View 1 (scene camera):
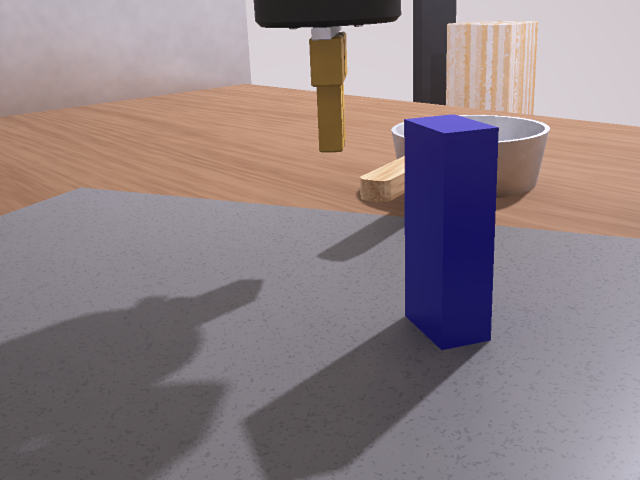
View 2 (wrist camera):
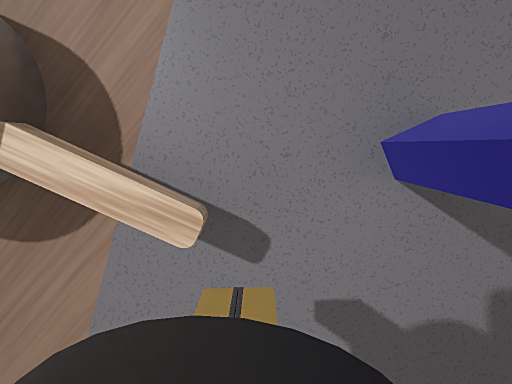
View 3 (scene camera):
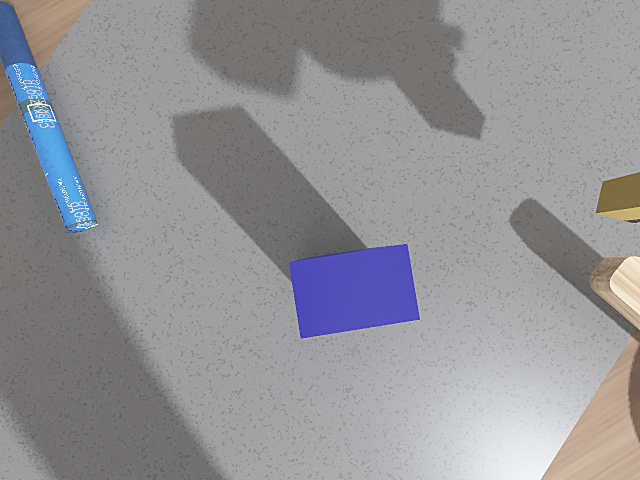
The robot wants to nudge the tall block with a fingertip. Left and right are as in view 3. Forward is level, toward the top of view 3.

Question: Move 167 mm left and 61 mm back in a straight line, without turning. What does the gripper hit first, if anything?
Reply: The tall block
